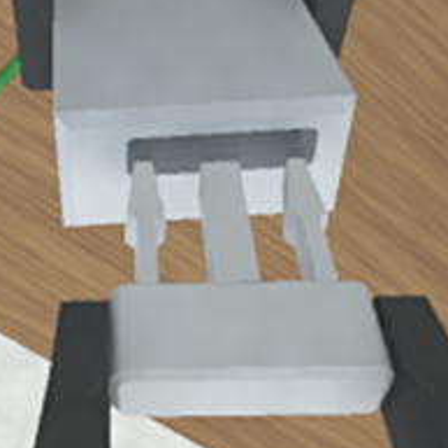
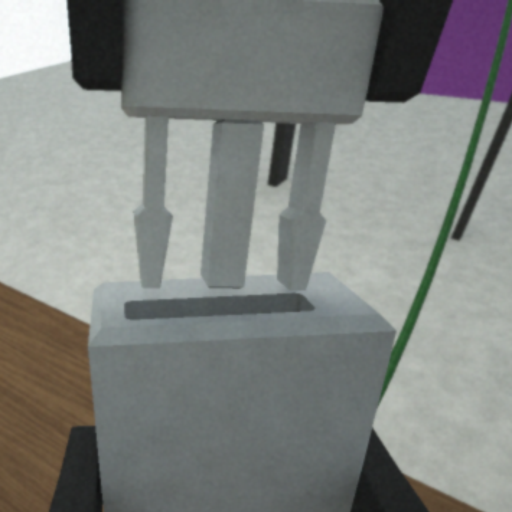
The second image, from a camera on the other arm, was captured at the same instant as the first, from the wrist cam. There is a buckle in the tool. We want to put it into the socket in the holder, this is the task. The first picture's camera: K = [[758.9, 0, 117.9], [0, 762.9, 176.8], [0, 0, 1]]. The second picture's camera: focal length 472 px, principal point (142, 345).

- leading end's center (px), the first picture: (218, 176)
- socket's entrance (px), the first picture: (221, 152)
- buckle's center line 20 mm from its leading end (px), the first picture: (232, 278)
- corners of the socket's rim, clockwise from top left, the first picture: (125, 138), (320, 127), (313, 166), (126, 177)
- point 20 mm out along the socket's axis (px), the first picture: (247, 242)
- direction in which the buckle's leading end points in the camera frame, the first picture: [0.00, -0.68, 0.73]
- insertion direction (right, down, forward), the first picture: [-0.07, -0.62, 0.78]
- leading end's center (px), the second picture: (221, 283)
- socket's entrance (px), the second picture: (217, 305)
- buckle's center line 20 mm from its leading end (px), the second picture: (234, 149)
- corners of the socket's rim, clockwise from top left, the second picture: (123, 301), (301, 292), (318, 310), (124, 320)
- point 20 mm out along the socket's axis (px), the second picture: (223, 174)
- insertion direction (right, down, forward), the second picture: [0.03, 0.88, 0.47]
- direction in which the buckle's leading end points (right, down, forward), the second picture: [-0.03, 0.91, 0.40]
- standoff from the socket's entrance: 2.9 mm
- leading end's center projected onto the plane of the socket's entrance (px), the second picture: (220, 299)
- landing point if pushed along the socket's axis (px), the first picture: (214, 165)
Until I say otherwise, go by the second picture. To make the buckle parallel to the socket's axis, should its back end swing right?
no
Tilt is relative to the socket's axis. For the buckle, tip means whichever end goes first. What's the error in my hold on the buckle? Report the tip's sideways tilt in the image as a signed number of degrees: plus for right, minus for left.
-2.7°
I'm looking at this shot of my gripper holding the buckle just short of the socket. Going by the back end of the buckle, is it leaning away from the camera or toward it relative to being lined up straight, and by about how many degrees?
Away from the camera, 5.0°
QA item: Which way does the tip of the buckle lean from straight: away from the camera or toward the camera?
The tip leans 5.0° toward the camera.
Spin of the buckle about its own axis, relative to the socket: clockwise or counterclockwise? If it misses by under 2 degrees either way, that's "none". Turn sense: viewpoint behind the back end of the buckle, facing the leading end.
none
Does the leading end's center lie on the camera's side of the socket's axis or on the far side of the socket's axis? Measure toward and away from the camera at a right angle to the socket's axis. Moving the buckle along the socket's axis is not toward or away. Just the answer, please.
far side
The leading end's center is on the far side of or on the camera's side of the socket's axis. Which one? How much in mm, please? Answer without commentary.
2.5 mm to the far side
